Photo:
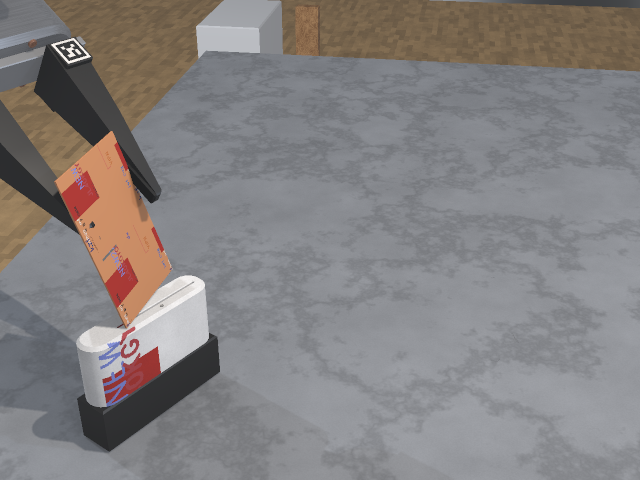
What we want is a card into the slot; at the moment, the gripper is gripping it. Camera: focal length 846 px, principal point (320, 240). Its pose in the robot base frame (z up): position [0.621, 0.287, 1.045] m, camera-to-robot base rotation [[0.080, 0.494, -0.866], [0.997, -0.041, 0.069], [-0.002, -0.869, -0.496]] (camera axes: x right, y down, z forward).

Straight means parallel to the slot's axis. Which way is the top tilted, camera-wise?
Away from the camera.
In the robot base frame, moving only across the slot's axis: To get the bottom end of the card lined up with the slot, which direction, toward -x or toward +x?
+x
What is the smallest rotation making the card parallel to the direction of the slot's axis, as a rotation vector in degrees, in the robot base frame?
[-16, 2, 0]
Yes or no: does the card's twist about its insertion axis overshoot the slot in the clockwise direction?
No
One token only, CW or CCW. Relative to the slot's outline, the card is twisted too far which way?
CCW
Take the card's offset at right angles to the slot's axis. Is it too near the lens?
No
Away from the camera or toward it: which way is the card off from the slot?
away
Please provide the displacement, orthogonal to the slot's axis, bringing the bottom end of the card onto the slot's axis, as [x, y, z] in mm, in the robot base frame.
[2.6, 3.5, 0.0]
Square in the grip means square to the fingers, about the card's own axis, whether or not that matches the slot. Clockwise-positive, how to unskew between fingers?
+19°
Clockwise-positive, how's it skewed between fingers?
-19°
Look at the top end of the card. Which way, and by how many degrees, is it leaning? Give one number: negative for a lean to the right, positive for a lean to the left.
+15°
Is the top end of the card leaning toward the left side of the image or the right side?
Left side
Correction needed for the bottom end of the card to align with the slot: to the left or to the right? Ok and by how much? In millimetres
3.1 mm right
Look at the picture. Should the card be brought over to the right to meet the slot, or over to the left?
right
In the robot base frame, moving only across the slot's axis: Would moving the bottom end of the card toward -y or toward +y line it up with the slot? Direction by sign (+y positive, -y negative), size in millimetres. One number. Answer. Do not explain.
+3.5
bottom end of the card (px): (150, 297)
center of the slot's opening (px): (156, 303)
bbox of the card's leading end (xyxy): [126, 270, 171, 327]
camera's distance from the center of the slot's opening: 46.0 cm
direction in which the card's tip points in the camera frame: [0.28, 0.84, 0.47]
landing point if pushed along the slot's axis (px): (150, 301)
